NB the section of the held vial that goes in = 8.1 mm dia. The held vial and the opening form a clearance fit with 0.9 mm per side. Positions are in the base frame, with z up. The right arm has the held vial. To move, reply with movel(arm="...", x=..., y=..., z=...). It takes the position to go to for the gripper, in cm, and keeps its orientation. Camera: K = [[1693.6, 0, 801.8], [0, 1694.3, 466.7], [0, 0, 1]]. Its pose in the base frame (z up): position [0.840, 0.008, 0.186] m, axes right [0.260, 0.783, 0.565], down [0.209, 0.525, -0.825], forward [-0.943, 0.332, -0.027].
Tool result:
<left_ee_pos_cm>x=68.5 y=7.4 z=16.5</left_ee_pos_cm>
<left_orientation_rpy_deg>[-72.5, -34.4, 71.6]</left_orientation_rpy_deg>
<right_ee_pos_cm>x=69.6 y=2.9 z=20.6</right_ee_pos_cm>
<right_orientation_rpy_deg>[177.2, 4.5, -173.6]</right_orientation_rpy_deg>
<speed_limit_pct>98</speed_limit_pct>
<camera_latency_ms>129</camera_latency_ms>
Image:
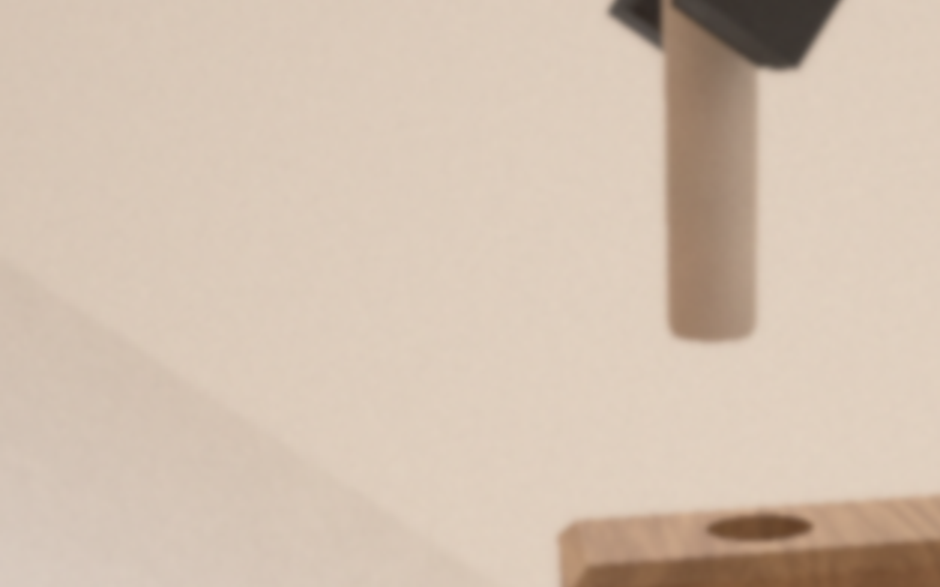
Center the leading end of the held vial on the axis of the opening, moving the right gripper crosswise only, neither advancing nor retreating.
movel(arm="right", x=69.6, y=3.2, z=20.8)
